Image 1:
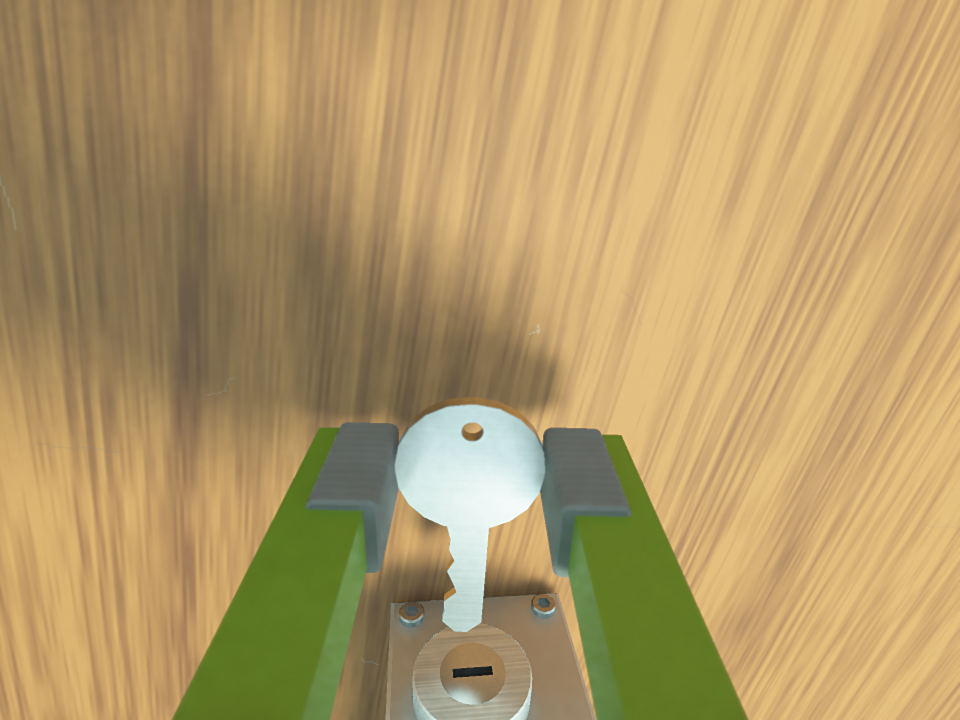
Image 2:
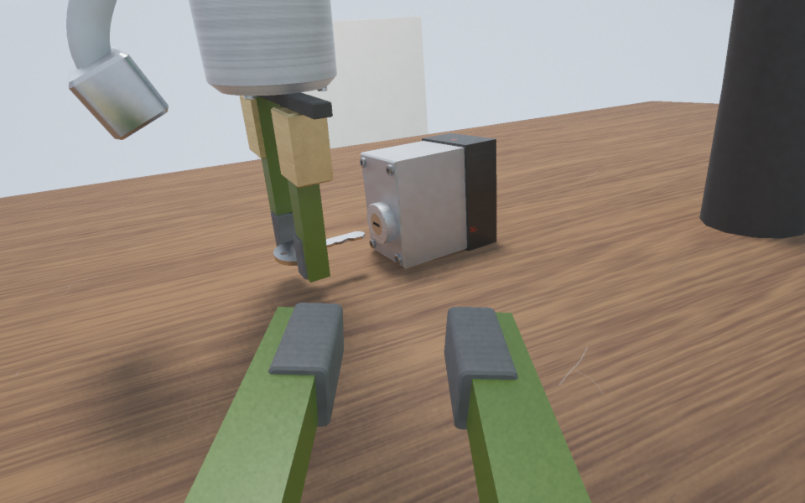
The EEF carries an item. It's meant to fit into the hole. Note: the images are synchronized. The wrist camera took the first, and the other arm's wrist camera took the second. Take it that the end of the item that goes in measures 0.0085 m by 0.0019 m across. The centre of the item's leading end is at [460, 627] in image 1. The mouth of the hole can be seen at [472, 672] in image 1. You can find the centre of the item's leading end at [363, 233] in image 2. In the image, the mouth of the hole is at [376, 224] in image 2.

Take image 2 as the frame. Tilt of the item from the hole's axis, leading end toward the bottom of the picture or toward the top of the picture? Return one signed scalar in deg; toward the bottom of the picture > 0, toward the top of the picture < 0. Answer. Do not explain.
0
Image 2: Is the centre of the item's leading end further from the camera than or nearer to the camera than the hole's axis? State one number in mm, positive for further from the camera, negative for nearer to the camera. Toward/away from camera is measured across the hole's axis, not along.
-1.5
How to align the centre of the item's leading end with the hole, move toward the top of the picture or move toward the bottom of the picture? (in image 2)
Up
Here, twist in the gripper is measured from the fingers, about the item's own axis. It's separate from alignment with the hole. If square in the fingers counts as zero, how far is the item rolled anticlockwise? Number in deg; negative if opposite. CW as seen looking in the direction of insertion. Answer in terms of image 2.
0
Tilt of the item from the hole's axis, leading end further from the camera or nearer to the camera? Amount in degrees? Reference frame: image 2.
Nearer, 1°
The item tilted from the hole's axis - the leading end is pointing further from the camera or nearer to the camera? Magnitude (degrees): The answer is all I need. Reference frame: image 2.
Nearer, 1°
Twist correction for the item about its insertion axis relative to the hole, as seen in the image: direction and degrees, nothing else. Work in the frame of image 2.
counterclockwise 6°
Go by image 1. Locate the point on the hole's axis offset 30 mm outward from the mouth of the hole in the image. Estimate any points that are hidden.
[478, 569]
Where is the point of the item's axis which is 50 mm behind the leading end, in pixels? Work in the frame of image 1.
[472, 429]
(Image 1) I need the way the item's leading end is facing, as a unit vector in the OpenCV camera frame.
[-0.06, 0.91, 0.41]
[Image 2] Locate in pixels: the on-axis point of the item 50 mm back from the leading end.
[285, 255]
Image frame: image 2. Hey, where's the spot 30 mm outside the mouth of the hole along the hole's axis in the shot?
[332, 236]
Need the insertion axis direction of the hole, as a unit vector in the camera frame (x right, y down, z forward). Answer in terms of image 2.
[0.85, -0.27, 0.45]
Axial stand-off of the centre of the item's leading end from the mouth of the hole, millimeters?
10.6 mm
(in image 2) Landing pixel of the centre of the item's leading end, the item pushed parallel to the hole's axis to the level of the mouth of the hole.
[378, 229]
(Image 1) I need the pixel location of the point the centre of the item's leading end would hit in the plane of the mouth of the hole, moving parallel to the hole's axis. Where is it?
[459, 661]
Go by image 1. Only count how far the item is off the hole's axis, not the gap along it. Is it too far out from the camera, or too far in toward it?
Too far out from the camera, 2.5 mm.
